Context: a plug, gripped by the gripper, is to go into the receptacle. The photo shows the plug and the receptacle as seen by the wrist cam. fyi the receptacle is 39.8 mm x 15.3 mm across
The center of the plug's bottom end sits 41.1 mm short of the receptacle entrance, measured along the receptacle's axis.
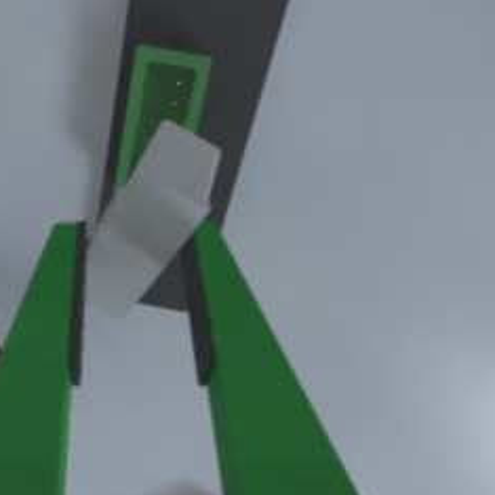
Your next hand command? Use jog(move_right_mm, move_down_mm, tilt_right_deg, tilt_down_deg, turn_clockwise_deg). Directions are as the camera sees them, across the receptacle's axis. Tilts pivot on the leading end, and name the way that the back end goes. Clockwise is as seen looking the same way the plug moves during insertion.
jog(-0.4, -6.7, 11, -15, -18)

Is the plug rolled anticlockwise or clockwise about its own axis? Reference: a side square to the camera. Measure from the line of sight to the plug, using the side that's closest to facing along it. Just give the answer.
Clockwise

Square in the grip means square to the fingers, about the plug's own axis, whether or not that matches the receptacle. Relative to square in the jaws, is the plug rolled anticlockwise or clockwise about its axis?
Clockwise

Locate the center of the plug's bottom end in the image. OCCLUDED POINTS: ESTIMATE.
[153, 196]

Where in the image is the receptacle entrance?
[159, 132]

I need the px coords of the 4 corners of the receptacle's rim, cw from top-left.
[146, 60], [197, 69], [169, 195], [125, 186]

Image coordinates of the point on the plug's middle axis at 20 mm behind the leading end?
[131, 248]

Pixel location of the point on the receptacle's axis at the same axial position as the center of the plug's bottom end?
[153, 169]

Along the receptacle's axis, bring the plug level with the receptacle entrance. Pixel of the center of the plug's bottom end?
[159, 153]

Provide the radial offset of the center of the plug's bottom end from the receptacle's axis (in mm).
7 mm
